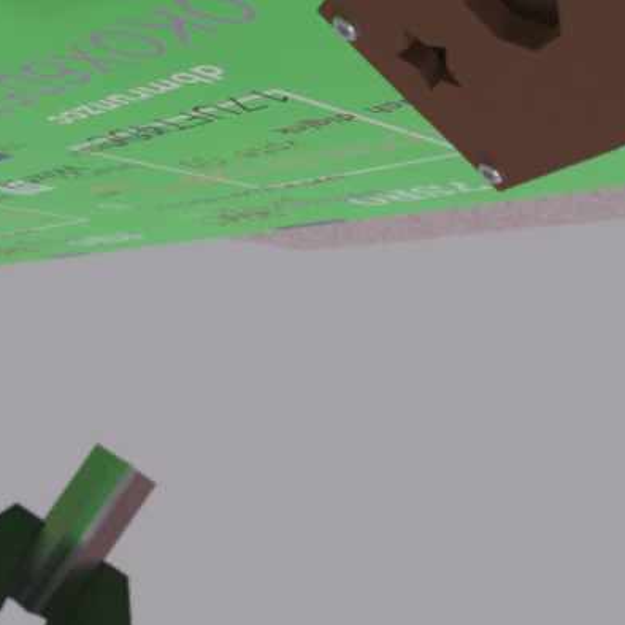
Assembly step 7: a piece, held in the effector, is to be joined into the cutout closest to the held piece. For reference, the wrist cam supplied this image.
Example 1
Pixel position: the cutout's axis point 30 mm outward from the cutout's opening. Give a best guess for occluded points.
(324, 202)

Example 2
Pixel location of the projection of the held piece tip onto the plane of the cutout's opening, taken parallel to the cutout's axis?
(413, 73)

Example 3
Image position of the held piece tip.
(125, 463)

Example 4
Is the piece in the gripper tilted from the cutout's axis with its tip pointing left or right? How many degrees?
left, 1.6°

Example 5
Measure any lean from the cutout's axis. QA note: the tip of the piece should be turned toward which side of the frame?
Right

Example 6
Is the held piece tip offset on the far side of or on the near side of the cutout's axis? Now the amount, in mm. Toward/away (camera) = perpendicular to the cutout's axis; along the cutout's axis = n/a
far side, 6.3 mm

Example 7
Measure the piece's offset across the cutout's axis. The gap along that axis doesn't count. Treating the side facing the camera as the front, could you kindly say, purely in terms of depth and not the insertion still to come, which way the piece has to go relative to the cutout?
Toward the front

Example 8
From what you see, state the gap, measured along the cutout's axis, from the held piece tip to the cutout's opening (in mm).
85.5 mm

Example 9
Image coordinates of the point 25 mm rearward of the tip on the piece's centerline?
(41, 583)

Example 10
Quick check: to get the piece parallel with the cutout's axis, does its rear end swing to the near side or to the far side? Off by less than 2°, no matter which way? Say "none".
far side

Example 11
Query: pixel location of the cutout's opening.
(427, 62)

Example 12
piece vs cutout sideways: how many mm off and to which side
0.8 mm, left

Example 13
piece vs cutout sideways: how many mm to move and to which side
0.8 mm, right

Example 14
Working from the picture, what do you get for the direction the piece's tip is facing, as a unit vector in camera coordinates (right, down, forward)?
[0.55, -0.83, 0.12]

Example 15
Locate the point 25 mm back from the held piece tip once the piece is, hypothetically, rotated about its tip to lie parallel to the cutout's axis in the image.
(39, 579)
